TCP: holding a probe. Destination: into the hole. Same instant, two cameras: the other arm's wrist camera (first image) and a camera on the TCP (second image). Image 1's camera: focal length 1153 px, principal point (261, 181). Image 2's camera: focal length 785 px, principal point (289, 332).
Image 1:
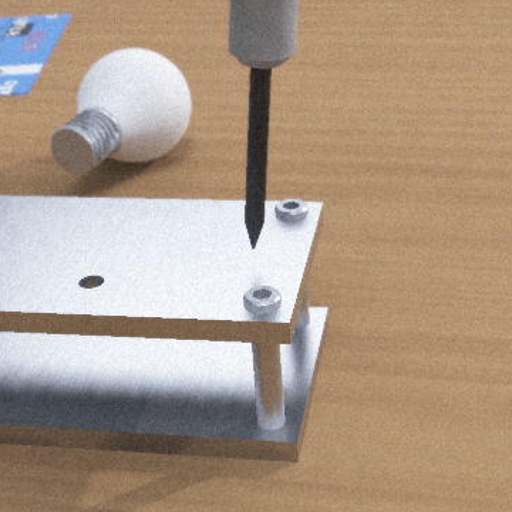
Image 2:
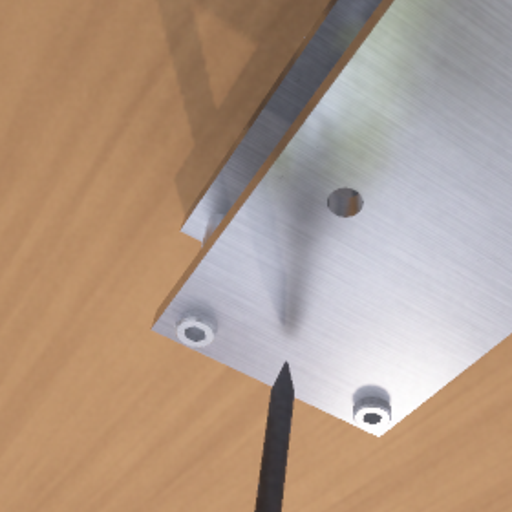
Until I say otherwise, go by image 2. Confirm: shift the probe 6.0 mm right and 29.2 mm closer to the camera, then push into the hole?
Not yet. Tilt the probe's tail end 6° closer to the camera, pivoting on its leading end. Then make that move, and guide it straight in.
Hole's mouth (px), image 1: (91, 281)
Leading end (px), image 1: (253, 248)
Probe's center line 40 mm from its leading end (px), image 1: (262, 37)
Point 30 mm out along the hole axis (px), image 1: (69, 129)
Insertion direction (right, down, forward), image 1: [0.06, 0.90, 0.43]
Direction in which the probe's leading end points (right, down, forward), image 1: [-0.04, 0.92, 0.40]
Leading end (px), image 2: (286, 362)
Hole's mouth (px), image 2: (345, 202)
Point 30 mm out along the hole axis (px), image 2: (333, 375)
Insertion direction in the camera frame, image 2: [0.09, -0.72, 0.69]
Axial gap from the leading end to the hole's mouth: 2.9 mm
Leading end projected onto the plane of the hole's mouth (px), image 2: (288, 348)
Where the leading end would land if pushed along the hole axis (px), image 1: (254, 262)
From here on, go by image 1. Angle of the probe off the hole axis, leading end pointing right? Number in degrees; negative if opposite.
-6
